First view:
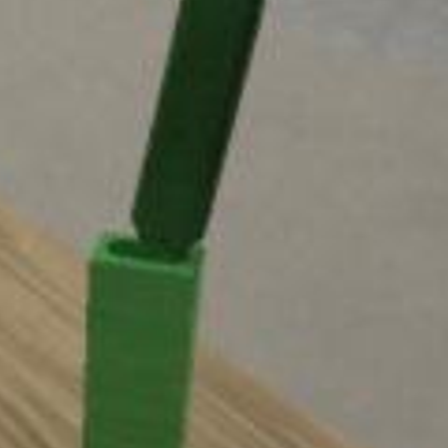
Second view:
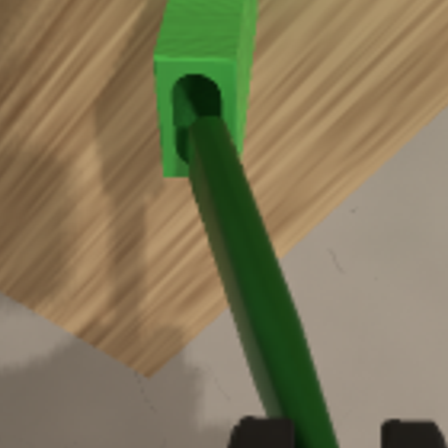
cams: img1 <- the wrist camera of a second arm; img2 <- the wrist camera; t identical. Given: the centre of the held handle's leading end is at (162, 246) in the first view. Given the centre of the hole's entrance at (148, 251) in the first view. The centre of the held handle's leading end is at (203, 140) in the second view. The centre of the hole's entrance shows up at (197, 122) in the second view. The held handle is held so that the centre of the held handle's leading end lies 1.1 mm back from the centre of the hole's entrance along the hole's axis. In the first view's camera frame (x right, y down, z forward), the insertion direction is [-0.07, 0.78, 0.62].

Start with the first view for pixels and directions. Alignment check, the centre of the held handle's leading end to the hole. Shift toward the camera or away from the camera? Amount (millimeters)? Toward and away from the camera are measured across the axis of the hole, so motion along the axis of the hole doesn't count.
toward, 0.4 mm
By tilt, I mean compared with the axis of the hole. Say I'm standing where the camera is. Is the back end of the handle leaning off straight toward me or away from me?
Away
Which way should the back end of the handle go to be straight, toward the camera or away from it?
Toward the camera, by 16°.
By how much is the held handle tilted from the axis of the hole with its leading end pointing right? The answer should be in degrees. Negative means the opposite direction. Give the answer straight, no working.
-9
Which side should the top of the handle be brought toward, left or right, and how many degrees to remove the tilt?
Left, 9°
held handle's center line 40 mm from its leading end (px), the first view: (212, 43)
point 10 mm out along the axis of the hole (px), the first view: (151, 206)
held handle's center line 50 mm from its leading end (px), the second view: (284, 373)
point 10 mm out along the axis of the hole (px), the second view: (192, 155)
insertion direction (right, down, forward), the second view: [0.01, -0.67, 0.74]
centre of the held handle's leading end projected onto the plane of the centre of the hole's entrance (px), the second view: (203, 137)
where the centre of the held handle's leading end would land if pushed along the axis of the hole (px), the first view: (162, 251)
